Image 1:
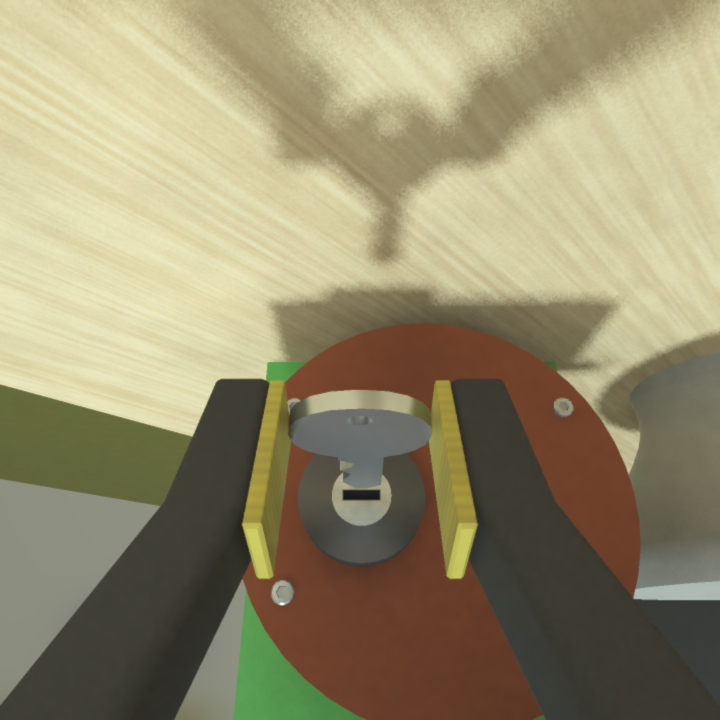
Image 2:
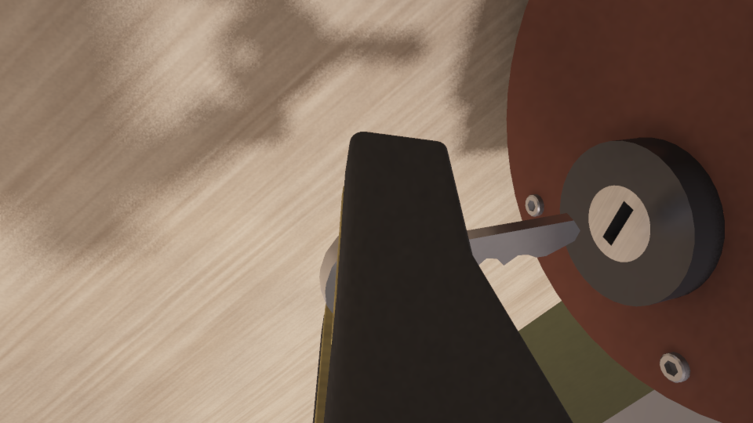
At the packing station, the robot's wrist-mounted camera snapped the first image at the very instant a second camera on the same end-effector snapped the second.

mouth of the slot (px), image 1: (361, 495)
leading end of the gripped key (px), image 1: (361, 483)
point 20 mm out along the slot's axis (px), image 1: (361, 472)
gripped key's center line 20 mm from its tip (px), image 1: (360, 457)
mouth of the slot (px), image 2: (617, 223)
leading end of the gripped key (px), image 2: (574, 232)
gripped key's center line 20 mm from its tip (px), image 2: (481, 249)
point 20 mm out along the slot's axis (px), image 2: (532, 239)
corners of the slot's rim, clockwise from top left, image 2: (624, 200), (633, 209), (611, 246), (602, 236)
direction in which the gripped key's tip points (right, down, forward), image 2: [0.92, -0.13, 0.36]
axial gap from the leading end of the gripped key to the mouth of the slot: 10.6 mm
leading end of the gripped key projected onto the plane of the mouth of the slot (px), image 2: (617, 223)
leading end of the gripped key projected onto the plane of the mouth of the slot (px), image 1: (361, 495)
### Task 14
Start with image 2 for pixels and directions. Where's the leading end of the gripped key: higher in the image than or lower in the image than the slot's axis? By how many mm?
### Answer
0.0 mm
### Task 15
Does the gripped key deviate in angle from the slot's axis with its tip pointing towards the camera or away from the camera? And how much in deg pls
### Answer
0°
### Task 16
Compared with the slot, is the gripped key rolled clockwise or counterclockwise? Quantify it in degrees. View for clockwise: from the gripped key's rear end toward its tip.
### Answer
0°
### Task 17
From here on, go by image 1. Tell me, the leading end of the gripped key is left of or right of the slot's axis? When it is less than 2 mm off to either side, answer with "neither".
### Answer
neither
